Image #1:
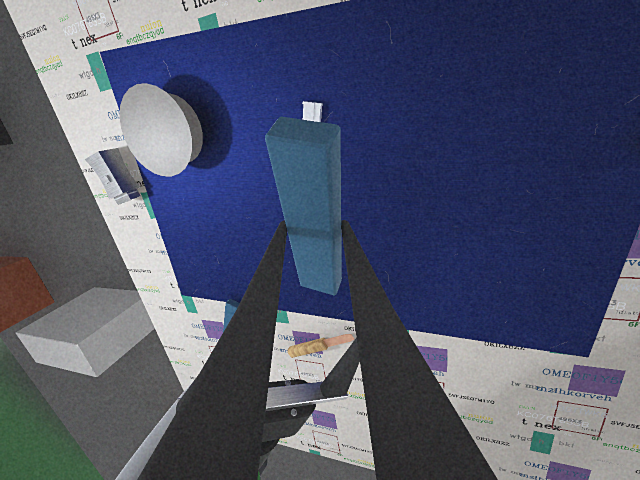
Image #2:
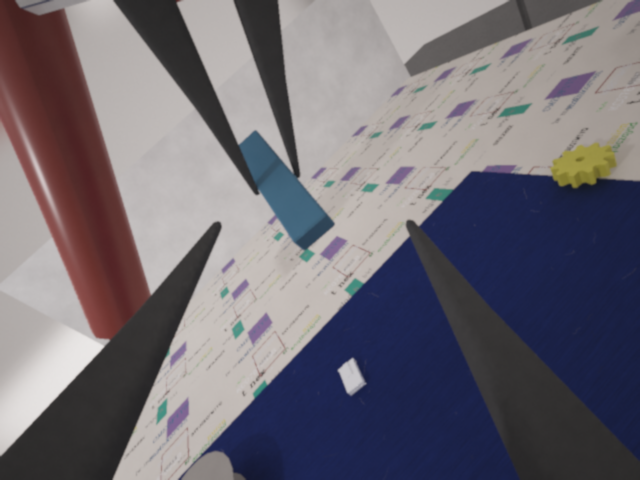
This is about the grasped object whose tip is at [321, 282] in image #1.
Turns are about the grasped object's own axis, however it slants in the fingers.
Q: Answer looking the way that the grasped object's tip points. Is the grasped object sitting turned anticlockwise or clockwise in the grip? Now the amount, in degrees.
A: 20° clockwise
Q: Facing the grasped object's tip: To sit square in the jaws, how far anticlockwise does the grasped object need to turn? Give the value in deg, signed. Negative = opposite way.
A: -20
